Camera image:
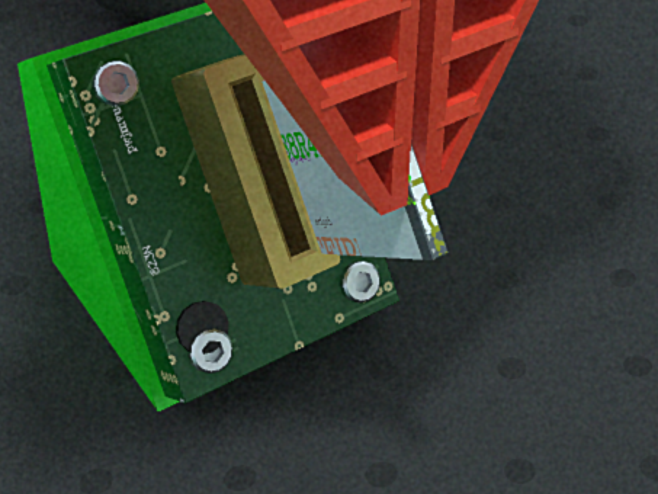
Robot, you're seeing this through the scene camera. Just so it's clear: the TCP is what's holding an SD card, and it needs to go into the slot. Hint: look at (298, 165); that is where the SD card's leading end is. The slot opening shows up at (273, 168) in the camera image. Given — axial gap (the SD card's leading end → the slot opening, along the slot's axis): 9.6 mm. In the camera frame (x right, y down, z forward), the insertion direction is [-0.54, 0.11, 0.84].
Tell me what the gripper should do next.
It's lined up and straight, so guide it straight in.
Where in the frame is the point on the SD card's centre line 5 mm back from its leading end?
(313, 164)
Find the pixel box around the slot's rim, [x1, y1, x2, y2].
[233, 78, 312, 257]
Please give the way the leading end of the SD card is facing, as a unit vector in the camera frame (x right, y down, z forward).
[-0.53, 0.10, 0.84]
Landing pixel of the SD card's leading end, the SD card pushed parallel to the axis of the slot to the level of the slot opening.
(271, 167)
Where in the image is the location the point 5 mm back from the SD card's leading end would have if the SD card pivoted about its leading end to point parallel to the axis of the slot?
(313, 164)
